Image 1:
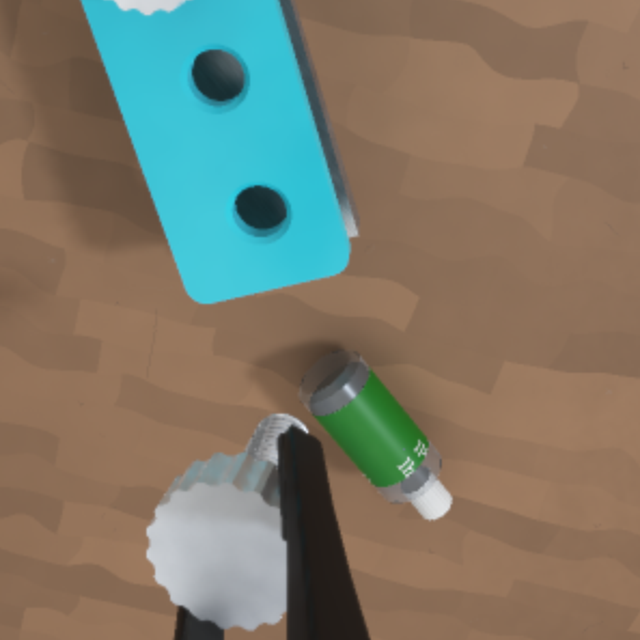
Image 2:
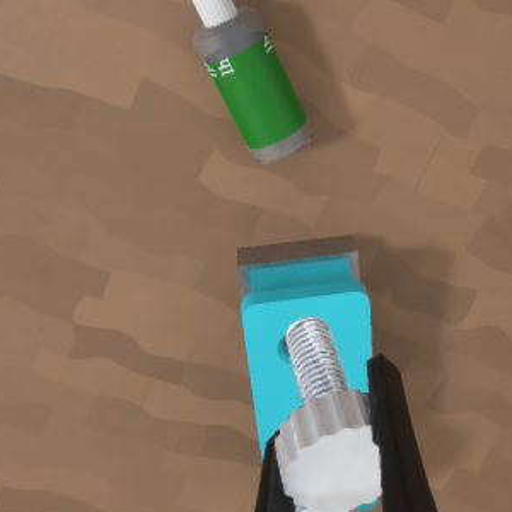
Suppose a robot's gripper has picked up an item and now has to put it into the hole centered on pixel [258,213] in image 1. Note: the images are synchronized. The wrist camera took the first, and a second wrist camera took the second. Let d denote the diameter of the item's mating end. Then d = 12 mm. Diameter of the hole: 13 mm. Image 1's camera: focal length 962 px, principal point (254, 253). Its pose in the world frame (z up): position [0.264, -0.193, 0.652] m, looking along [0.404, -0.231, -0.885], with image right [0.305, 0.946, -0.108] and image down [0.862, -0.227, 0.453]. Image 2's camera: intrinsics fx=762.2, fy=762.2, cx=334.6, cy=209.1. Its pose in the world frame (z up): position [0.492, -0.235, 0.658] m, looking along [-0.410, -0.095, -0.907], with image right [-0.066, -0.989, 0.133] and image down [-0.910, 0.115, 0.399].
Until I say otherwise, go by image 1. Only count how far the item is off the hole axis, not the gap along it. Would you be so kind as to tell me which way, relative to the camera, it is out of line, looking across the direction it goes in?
Away from the camera
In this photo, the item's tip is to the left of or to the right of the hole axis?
right
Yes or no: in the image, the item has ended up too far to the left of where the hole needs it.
No
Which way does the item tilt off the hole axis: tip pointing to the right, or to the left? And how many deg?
right, 8°
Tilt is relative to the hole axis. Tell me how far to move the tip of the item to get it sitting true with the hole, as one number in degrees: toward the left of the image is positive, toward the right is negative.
8°
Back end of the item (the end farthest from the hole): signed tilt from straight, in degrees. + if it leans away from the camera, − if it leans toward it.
-3°
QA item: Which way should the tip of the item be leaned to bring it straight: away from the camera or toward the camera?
The tip should be leaned 3° toward the camera.
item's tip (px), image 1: (283, 437)
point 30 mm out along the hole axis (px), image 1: (239, 263)
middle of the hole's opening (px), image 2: (301, 347)
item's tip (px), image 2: (307, 332)
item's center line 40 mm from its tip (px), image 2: (344, 457)
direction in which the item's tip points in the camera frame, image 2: [-0.23, -0.56, 0.80]
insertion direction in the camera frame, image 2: [-0.14, -0.47, 0.87]
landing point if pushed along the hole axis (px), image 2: (293, 253)
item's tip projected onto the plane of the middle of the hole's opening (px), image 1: (300, 348)
